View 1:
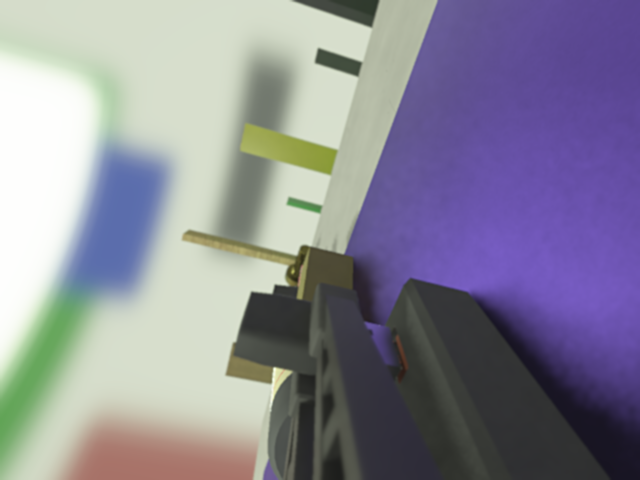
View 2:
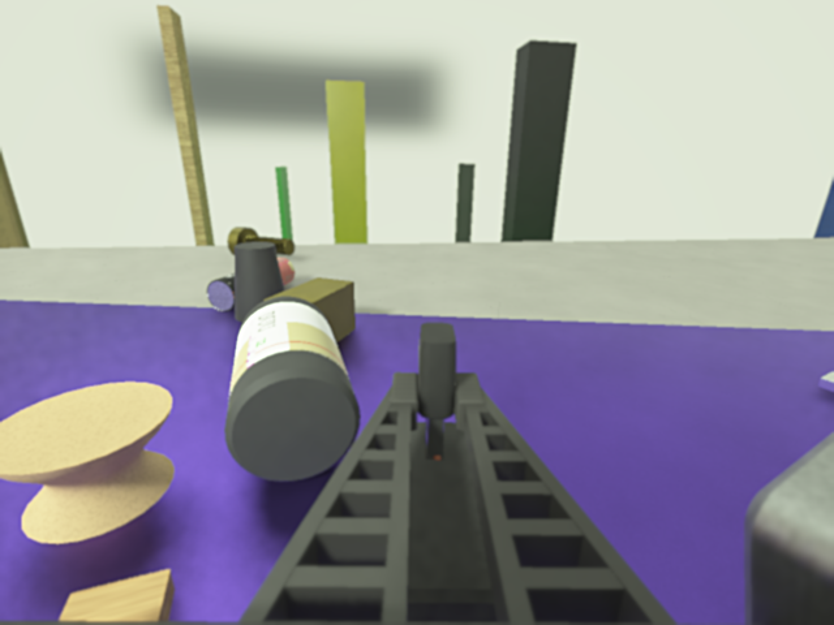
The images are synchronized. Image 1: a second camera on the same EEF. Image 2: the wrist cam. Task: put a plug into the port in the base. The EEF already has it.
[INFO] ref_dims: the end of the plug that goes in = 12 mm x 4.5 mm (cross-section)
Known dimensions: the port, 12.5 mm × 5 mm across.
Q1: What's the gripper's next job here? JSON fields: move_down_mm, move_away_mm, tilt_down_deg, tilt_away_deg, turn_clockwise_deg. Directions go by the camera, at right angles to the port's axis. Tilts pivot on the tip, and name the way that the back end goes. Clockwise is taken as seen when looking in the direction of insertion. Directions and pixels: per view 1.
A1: {"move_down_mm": -0.2, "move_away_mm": -0.1, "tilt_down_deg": 0, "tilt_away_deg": 0, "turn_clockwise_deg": 0}
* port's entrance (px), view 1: (396, 353)
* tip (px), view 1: (392, 353)
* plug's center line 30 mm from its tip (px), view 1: (255, 324)
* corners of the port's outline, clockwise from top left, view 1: (394, 325), (408, 367), (399, 385), (387, 341)
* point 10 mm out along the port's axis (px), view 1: (353, 344)
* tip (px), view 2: (433, 441)
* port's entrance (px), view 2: (434, 444)
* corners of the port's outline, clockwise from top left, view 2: (424, 431), (442, 431), (444, 460), (425, 459)
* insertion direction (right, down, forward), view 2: [-0.01, 0.94, 0.33]
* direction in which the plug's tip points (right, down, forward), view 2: [-0.02, 0.94, 0.34]
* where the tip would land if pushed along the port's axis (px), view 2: (433, 445)
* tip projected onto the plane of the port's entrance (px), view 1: (396, 354)
